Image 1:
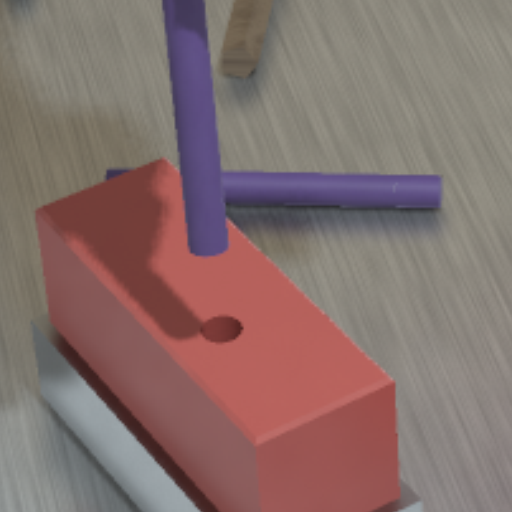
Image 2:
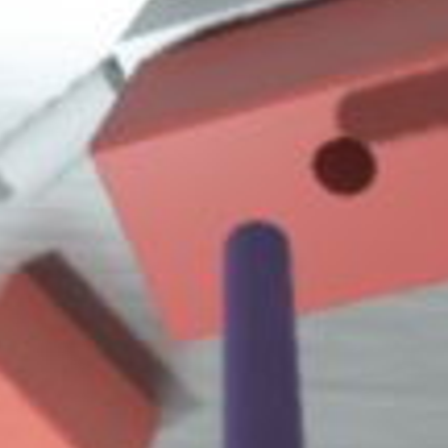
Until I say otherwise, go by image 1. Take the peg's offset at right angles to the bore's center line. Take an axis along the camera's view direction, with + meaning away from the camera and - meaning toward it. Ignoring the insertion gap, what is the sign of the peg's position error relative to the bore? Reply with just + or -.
-
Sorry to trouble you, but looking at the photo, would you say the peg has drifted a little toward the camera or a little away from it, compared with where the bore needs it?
toward
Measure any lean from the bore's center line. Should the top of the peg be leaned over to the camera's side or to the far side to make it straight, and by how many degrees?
To the camera's side, 11 degrees.
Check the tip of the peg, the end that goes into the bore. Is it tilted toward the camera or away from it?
Toward the camera
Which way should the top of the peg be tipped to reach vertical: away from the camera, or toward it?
toward
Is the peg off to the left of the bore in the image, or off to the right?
It's off to the left.
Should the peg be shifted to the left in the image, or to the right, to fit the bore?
It should be shifted to the right.
